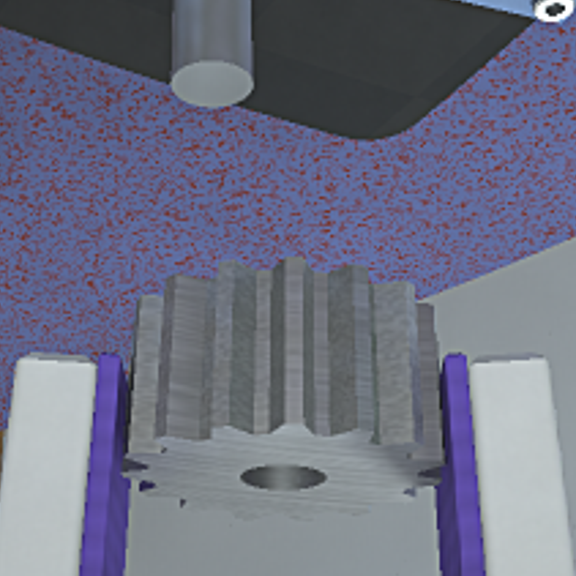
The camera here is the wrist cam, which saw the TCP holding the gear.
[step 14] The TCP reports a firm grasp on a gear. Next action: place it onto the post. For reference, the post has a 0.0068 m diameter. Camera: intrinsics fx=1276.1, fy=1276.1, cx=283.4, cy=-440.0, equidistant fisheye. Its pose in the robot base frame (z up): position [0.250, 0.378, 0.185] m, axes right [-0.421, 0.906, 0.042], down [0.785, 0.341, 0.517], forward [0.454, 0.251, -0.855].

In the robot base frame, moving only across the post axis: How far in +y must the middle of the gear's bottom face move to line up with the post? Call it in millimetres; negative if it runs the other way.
-14.4

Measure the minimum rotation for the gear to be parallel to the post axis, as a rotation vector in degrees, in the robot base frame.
[-3, 0, 0]

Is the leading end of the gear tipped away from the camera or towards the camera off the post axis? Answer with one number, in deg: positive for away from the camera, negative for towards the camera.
1.0

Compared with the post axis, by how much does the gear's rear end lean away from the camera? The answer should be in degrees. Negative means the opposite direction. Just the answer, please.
-1.0

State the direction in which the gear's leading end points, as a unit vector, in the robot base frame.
[0.00, 0.05, -1.00]

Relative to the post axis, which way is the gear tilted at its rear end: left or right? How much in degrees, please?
Left, 2.8°

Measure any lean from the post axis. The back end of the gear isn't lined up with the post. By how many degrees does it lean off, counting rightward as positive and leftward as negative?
-2.8°

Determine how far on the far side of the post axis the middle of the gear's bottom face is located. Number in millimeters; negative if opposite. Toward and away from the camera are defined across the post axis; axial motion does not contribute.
22.5

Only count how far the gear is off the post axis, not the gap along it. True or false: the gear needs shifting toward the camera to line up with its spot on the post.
True

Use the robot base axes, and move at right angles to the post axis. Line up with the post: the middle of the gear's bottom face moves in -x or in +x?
-x

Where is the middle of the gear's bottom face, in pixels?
(284, 325)

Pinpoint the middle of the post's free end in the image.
(212, 84)

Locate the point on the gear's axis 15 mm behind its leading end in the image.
(283, 474)

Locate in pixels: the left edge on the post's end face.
(171, 85)

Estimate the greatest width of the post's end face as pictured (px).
82 px

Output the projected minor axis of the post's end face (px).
46 px

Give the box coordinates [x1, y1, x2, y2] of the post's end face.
[171, 61, 253, 107]

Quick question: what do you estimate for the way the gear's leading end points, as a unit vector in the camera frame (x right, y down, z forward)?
[0.01, -0.50, 0.87]

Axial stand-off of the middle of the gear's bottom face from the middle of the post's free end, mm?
12.2 mm

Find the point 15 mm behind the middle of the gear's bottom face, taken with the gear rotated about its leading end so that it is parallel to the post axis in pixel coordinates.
(291, 475)

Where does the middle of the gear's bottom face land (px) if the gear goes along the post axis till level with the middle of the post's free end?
(278, 214)
